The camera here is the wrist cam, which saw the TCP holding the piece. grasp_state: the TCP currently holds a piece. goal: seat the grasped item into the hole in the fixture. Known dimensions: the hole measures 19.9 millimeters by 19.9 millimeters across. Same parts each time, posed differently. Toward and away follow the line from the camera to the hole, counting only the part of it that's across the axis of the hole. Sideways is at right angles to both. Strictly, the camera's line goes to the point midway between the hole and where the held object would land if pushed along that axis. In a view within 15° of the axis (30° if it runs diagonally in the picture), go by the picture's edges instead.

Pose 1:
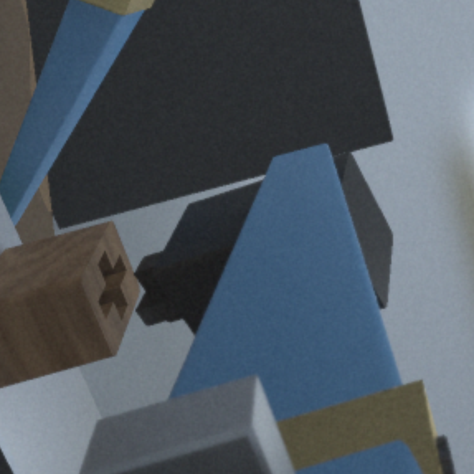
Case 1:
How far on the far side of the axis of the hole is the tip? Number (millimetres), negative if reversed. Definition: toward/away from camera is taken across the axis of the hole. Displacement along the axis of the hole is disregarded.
-4
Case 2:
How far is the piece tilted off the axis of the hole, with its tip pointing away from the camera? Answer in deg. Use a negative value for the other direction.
15
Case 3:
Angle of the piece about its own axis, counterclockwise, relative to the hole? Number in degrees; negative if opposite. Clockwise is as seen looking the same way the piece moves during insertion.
3
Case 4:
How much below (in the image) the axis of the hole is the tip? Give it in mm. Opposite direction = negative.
4
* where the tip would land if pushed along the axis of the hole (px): x=108, y=303
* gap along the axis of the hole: 13 mm

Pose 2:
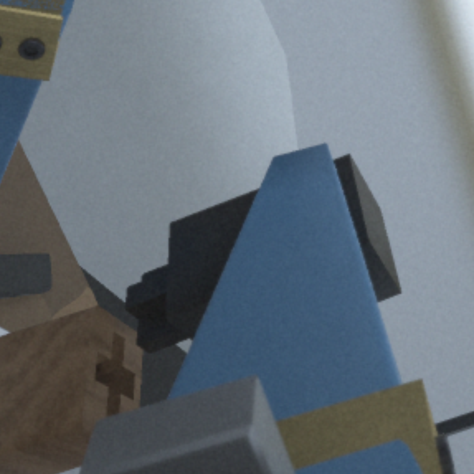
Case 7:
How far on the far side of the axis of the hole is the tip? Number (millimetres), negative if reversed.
5
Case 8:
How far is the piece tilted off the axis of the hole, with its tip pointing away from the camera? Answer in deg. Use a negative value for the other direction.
3
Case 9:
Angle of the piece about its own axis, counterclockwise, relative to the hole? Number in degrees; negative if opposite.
-5
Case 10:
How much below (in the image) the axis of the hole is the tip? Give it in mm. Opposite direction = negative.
-12
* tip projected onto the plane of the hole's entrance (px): x=120, y=320
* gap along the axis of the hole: 6 mm

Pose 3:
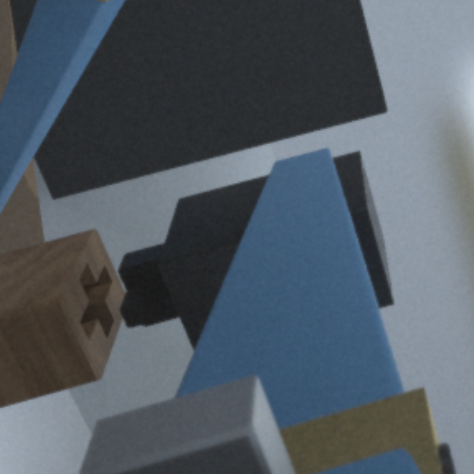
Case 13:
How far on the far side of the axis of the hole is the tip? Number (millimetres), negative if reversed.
0
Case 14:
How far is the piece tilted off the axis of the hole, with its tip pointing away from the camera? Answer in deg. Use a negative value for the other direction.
0
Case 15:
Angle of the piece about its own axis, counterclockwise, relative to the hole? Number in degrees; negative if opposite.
0
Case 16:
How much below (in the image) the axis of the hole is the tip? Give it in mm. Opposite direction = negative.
0
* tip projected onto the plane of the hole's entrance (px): x=97, y=300
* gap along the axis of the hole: 9 mm

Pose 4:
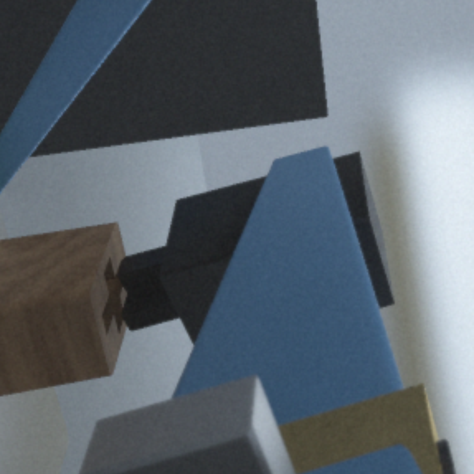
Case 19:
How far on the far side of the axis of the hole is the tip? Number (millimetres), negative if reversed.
0
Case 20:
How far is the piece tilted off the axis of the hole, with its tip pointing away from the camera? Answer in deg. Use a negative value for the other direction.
7
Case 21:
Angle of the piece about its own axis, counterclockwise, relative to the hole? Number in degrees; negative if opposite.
5
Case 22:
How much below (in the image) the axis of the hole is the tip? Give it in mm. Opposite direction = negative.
0
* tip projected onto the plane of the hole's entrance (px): x=114, y=295
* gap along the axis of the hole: 5 mm

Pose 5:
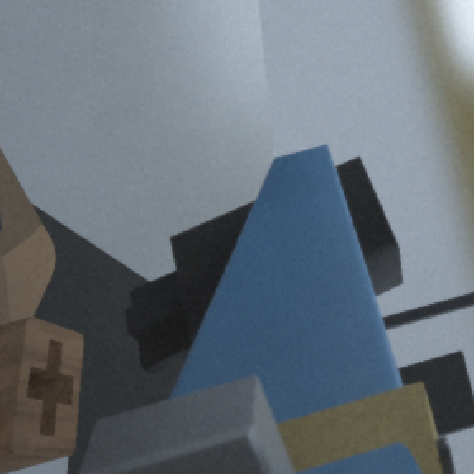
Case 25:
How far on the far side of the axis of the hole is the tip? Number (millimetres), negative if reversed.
2
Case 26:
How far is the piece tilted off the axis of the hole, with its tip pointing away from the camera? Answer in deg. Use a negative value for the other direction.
-7
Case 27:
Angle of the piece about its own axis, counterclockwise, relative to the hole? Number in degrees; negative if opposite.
-2
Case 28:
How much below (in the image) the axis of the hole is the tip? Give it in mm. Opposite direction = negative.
-7
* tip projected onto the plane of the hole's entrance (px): x=55, y=354
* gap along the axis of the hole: 21 mm

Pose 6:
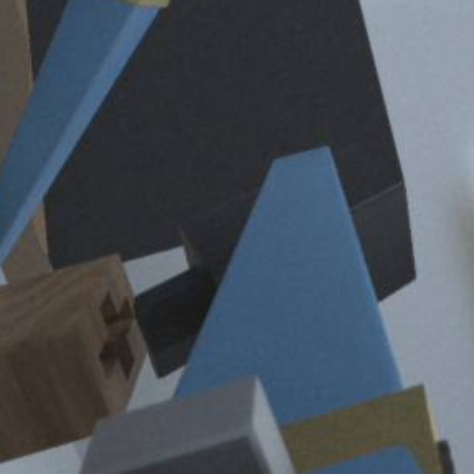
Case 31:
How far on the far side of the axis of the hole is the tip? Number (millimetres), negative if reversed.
-2
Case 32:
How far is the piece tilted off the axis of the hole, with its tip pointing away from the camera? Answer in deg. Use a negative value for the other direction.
-26
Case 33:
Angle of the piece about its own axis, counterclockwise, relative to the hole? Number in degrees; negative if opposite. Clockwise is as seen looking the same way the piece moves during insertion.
7
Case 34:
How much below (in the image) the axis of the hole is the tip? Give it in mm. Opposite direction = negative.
2
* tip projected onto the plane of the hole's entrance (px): x=114, y=347
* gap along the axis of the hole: 7 mm

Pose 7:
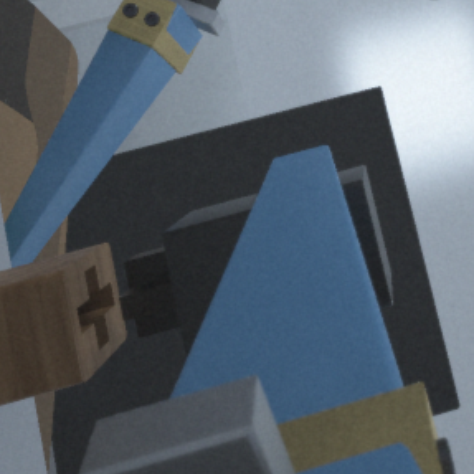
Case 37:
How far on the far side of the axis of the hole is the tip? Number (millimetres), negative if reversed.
0
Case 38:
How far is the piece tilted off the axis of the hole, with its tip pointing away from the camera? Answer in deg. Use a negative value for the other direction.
0
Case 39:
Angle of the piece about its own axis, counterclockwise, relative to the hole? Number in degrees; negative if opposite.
0
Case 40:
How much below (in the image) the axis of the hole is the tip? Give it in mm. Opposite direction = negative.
0
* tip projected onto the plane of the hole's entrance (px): x=96, y=306
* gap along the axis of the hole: 10 mm

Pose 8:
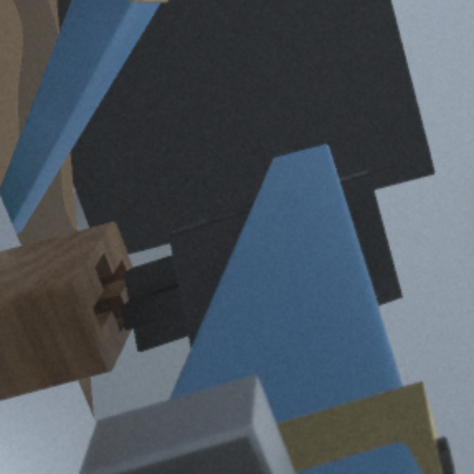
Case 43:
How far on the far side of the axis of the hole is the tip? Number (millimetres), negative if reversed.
-3
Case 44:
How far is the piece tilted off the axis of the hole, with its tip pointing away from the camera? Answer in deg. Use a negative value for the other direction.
-9
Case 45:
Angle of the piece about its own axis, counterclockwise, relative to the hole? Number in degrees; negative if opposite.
-25
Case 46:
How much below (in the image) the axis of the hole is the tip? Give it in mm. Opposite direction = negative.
5
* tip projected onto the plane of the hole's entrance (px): x=107, y=316
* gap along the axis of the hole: 7 mm
